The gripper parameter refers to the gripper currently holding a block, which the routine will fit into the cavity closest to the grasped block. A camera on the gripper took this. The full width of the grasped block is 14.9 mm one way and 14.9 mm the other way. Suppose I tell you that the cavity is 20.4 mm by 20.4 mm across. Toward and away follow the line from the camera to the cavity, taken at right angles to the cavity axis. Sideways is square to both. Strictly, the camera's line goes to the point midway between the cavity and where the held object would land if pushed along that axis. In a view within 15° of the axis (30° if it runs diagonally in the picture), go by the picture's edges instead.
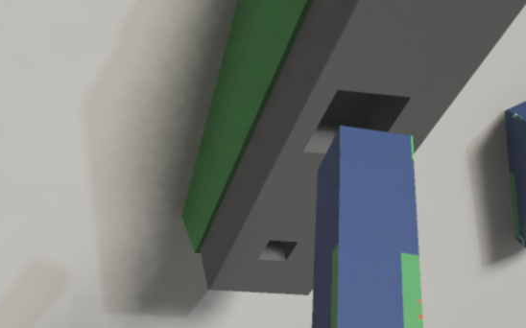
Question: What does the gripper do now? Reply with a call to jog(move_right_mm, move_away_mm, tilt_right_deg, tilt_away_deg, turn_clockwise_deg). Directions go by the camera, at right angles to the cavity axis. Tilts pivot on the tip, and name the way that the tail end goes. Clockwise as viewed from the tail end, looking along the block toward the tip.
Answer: jog(0.9, 17.6, 16, 1, 8)

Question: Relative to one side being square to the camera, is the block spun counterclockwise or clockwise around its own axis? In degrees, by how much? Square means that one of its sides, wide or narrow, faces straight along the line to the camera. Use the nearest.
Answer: Clockwise, 21°
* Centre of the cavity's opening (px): (355, 125)
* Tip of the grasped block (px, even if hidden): (362, 151)
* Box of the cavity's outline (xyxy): [303, 89, 411, 157]
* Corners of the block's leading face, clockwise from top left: (342, 126), (407, 135), (380, 174), (321, 165)
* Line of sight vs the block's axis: 48°
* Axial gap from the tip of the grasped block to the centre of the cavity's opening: 25.8 mm
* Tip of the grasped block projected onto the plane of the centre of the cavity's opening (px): (330, 82)
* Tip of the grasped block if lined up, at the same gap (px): (386, 193)
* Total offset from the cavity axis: 17.6 mm
